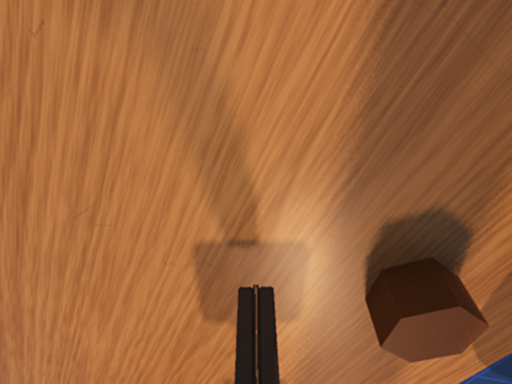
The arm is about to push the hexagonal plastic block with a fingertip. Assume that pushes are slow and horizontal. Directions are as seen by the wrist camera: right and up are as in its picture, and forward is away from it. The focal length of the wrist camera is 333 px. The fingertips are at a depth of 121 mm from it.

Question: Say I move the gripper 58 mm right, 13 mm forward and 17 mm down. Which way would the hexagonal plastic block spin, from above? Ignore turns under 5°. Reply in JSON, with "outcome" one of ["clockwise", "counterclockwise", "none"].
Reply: {"outcome": "counterclockwise"}
